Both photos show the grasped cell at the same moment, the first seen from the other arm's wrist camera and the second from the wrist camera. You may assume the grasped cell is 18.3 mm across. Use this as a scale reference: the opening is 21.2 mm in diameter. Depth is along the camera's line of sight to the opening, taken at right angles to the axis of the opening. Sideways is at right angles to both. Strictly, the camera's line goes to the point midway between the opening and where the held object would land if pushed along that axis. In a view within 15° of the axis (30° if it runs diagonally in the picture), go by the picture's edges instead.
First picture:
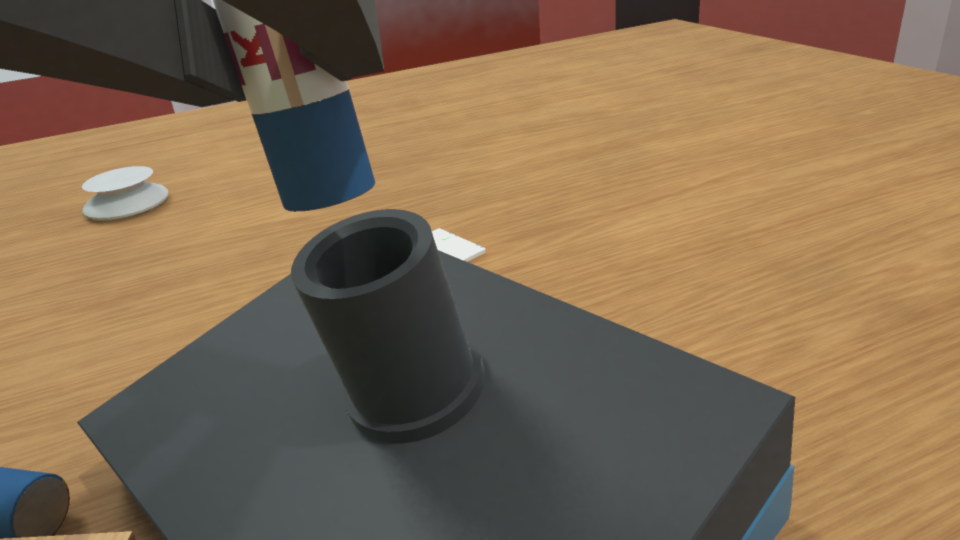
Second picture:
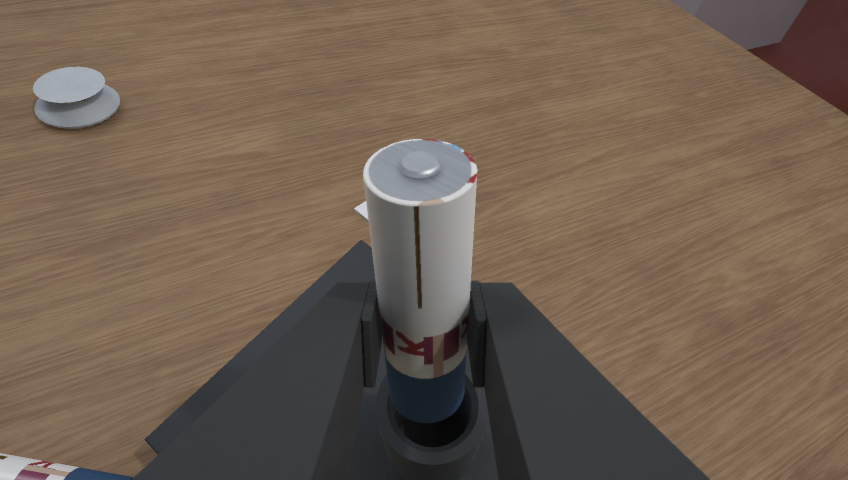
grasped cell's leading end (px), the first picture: (330, 195)
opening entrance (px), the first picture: (361, 250)
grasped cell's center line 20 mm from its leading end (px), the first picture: (298, 93)
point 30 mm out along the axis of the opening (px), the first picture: (308, 119)
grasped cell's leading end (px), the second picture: (426, 389)
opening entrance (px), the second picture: (432, 404)
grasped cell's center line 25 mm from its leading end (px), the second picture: (424, 324)
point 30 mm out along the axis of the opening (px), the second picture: (433, 364)
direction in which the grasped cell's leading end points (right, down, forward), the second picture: [0.01, 0.72, 0.69]
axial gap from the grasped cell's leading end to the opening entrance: 14 mm
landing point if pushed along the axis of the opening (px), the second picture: (426, 405)
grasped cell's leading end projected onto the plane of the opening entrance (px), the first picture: (353, 252)
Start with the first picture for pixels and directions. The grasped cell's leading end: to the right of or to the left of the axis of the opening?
left
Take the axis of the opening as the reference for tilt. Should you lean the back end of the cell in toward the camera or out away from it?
toward
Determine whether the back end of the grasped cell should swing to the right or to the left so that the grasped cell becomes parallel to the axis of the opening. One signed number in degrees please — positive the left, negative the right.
5
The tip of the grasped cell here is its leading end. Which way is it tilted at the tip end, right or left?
left
